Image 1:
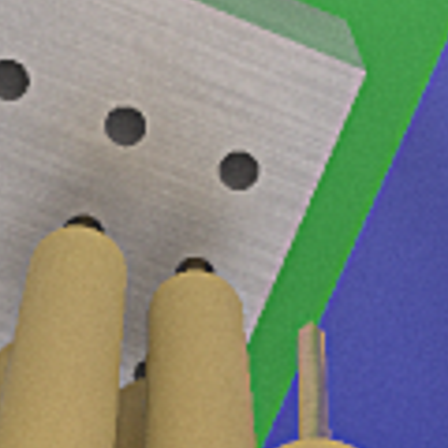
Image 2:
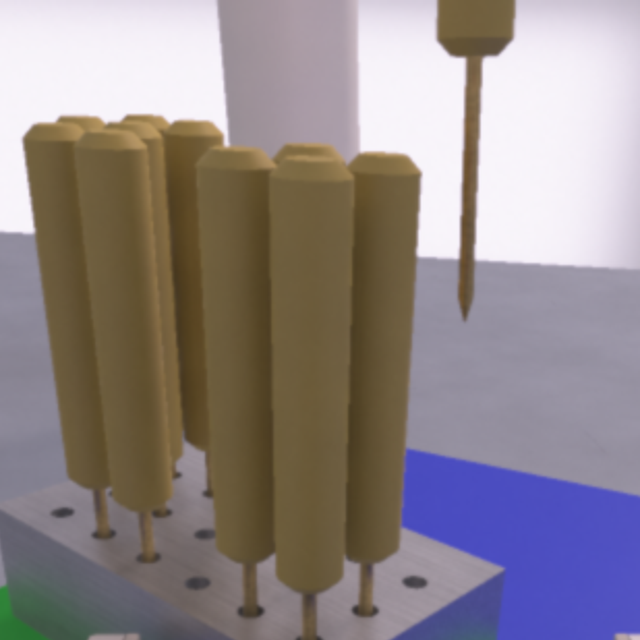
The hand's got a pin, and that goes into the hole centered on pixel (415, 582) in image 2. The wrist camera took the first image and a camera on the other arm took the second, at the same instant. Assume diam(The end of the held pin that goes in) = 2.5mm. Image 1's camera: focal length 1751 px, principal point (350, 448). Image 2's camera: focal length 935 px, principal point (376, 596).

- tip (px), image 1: (310, 323)
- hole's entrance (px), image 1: (238, 170)
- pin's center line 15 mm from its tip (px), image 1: (312, 385)
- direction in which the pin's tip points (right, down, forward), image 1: [-0.03, -0.41, 0.91]
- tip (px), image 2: (464, 322)
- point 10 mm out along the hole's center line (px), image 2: (418, 533)
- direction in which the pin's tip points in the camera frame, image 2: [0.01, 0.89, 0.46]
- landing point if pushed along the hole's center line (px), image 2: (441, 587)
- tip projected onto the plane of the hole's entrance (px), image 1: (282, 170)

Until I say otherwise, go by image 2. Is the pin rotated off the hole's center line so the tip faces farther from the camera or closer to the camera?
closer

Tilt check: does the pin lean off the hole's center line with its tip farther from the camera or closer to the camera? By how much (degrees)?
2° closer

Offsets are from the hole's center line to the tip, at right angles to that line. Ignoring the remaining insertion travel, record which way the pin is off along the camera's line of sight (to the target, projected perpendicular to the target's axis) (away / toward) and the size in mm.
Toward, 1.1 mm

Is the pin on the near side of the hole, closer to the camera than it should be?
Yes

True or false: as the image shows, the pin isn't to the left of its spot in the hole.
True

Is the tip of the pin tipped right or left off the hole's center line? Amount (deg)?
3° right

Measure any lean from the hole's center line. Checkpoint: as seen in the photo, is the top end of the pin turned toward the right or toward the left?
left
